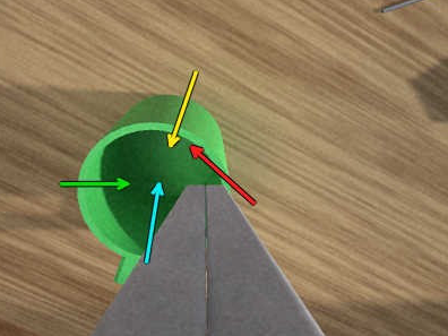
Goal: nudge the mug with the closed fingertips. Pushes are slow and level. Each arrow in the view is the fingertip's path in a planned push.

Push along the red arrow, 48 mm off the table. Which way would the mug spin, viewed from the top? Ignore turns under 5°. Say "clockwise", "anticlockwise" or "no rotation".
anticlockwise
